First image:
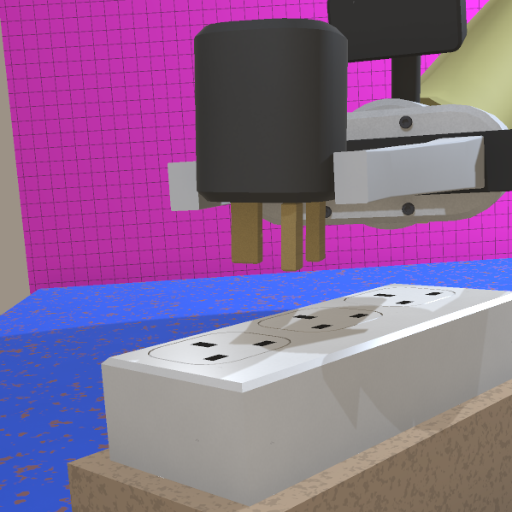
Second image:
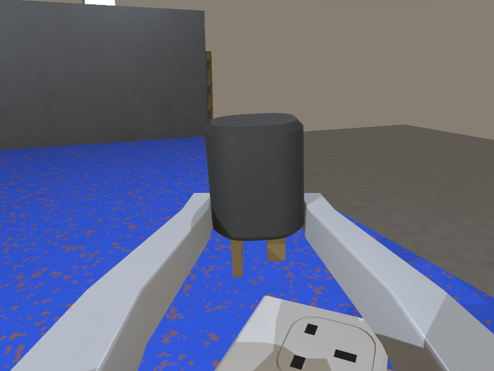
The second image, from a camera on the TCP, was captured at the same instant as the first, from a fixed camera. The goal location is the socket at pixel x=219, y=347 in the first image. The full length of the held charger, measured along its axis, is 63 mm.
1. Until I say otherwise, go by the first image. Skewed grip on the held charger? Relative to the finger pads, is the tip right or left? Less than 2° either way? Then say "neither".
Left

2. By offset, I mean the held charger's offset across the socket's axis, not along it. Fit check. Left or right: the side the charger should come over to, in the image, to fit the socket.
Left

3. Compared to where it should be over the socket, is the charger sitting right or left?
right

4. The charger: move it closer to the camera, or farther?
Farther

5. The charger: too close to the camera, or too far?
Too close

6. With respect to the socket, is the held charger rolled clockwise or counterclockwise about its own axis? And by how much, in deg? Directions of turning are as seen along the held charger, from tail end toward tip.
23° counterclockwise

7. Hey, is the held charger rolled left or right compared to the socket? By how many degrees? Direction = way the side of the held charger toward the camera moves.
23° right
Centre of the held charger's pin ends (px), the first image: x=272, y=263
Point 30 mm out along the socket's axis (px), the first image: x=213, y=255
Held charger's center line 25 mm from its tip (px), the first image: x=271, y=174
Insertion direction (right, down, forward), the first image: [0.06, 0.98, 0.17]
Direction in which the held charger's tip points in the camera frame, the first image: [0.01, 0.98, 0.17]
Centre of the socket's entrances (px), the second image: x=327, y=350
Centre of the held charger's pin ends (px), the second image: x=259, y=260
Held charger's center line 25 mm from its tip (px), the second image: x=257, y=208
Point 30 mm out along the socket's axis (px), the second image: x=331, y=287
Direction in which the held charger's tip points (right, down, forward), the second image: [0.05, 0.95, 0.31]
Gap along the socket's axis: 30.0 mm
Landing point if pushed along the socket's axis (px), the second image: x=259, y=316
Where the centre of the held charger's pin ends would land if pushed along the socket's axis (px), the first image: x=277, y=367

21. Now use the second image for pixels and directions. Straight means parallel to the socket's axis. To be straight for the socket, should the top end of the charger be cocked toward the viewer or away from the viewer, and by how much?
Away from the viewer, 2°

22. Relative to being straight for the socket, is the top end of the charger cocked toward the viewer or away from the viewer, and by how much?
Toward the viewer, 2°
